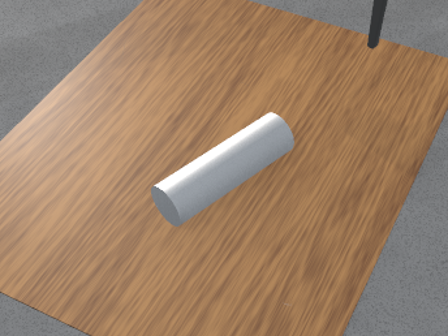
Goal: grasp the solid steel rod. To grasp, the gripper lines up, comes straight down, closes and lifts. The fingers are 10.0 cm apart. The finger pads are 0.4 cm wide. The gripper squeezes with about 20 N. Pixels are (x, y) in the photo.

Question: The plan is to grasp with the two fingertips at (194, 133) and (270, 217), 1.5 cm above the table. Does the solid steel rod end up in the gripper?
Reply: Yes
